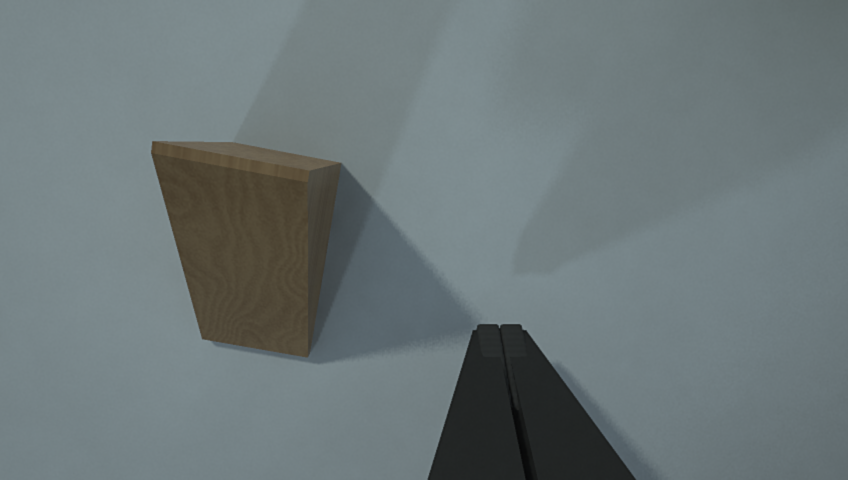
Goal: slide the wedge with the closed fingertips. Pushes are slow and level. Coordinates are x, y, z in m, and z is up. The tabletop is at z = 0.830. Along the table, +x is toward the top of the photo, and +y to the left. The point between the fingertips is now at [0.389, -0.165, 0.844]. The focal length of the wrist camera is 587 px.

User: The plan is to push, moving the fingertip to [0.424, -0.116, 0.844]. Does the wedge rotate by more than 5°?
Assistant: Yes

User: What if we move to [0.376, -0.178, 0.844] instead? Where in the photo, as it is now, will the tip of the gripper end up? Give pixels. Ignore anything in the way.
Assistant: [554, 389]

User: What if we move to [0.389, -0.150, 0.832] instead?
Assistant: [433, 320]
